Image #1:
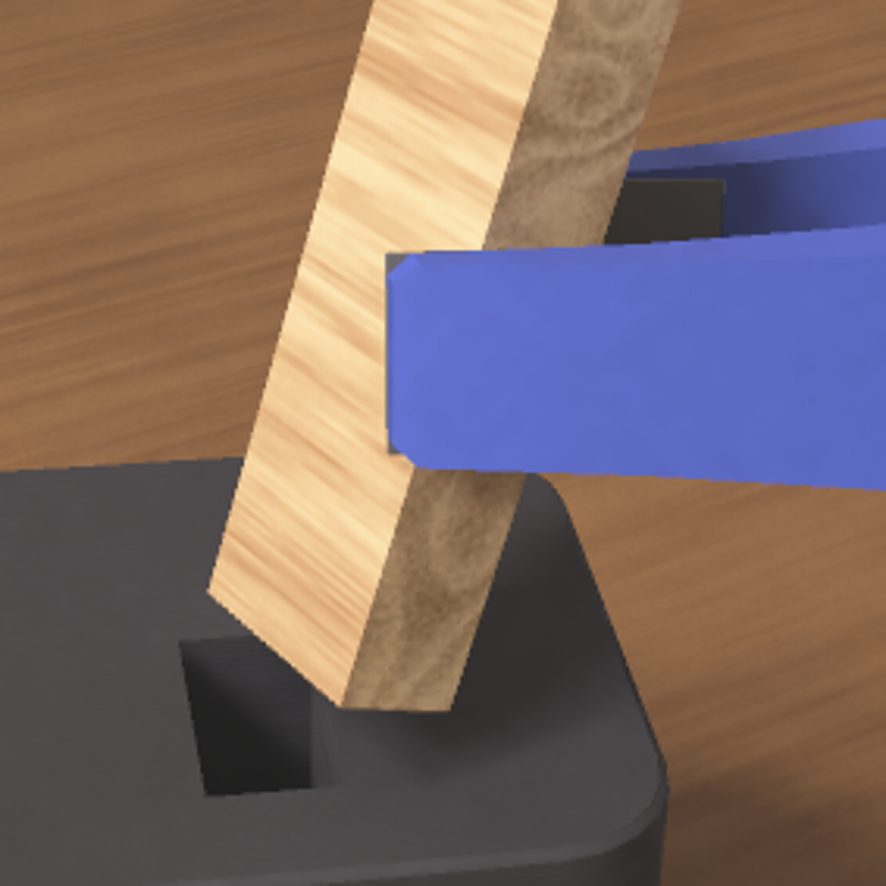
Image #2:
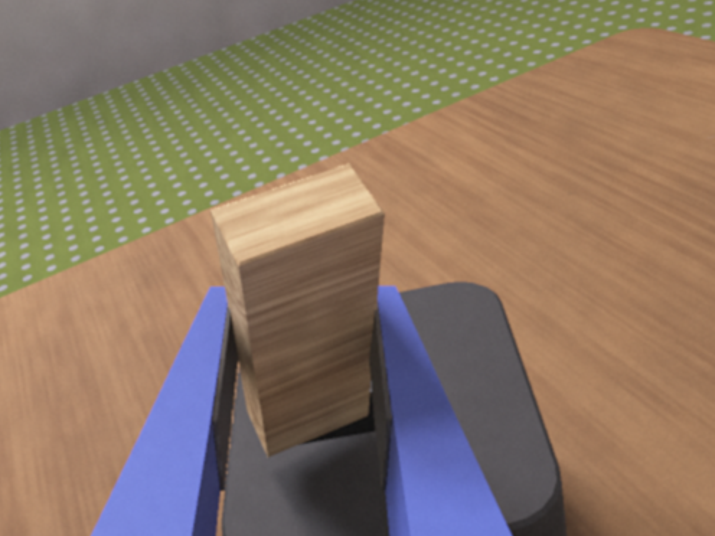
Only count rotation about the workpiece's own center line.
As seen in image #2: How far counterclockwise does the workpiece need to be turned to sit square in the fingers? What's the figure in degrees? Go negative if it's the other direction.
-24
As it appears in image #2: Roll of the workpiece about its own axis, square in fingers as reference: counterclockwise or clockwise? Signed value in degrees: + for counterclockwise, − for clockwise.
24
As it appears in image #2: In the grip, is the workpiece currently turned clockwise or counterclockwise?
Counterclockwise
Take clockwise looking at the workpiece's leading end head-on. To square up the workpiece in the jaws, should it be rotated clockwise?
No
